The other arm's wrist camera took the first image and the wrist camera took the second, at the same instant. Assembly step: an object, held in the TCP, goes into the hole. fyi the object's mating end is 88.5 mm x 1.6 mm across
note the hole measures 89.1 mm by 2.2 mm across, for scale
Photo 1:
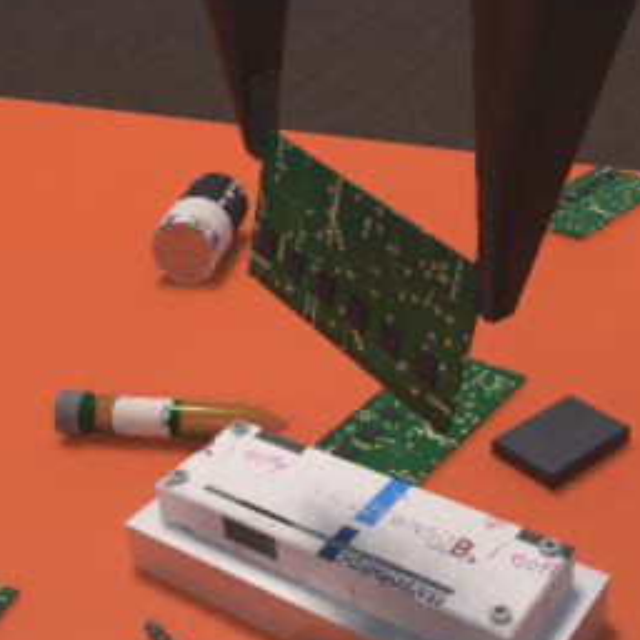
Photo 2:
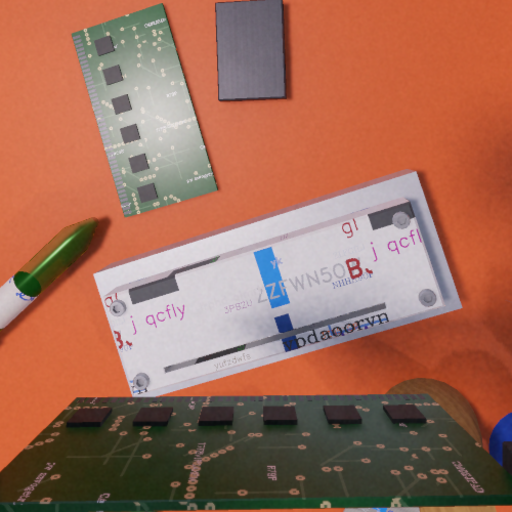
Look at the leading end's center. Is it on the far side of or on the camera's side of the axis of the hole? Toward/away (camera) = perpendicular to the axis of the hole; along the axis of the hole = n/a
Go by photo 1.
far side
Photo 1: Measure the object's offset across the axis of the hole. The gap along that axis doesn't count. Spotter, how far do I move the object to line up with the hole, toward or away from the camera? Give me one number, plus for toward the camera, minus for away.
+5.6 mm
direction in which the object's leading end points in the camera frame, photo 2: [-0.02, 0.17, 0.99]
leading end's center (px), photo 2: (253, 398)
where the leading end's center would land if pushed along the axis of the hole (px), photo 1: (350, 520)
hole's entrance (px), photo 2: (272, 338)
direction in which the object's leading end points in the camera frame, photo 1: [-0.18, 0.86, 0.48]
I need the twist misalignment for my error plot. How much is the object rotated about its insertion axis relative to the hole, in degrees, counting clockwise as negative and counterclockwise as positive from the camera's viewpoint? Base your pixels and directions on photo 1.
-18.0°
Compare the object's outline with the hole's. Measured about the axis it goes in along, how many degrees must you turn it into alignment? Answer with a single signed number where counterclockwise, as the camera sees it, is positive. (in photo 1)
+18.0 degrees
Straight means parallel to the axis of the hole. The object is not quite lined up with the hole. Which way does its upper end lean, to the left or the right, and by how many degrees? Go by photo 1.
To the right, 12.2°
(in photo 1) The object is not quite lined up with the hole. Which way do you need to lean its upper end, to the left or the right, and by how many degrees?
To the left, 12.2°
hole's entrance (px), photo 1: (320, 535)
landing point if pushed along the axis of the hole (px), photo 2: (273, 311)
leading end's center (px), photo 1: (338, 347)
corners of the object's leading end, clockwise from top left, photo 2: (85, 396), (419, 393), (419, 400), (85, 403)
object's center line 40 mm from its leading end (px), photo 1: (363, 212)
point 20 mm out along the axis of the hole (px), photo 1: (316, 482)
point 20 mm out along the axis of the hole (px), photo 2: (267, 363)
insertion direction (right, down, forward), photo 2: [0.09, -0.01, 1.00]
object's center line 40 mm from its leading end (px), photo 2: (253, 486)
